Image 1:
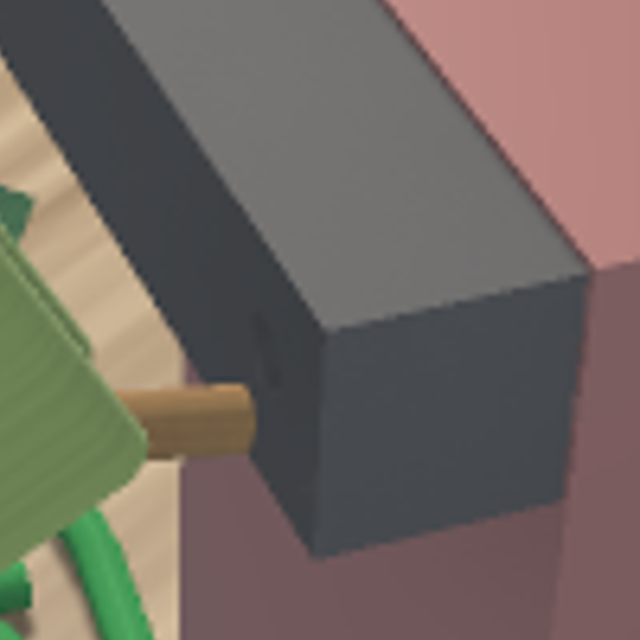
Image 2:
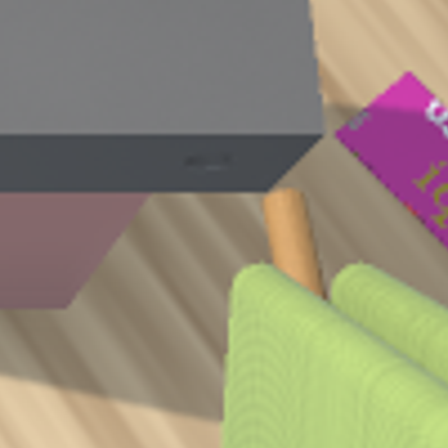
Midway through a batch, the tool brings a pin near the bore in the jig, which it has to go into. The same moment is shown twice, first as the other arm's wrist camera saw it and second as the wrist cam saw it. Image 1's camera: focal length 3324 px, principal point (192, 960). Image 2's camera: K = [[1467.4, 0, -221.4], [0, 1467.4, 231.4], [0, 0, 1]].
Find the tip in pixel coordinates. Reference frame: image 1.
(239, 419)

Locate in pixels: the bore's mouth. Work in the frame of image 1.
(264, 353)

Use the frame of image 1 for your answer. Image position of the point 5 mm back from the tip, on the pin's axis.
(162, 424)

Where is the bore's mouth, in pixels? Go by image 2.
(207, 162)

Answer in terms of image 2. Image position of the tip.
(283, 199)

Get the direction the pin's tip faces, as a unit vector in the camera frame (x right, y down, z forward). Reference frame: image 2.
[-0.01, -0.87, 0.49]

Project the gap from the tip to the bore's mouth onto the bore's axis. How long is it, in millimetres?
4.3 mm

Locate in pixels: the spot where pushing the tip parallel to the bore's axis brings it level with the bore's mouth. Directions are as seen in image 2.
(278, 158)

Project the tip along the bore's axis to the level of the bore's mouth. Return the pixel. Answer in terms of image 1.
(306, 404)

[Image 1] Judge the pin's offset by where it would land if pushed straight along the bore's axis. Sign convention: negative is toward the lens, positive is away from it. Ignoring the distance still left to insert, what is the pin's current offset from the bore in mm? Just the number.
-5.8

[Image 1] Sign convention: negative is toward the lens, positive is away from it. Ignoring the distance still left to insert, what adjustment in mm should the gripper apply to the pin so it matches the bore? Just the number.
5.8

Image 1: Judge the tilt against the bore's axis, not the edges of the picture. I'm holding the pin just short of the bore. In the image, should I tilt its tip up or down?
Up

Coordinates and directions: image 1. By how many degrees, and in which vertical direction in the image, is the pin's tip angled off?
8.3° down
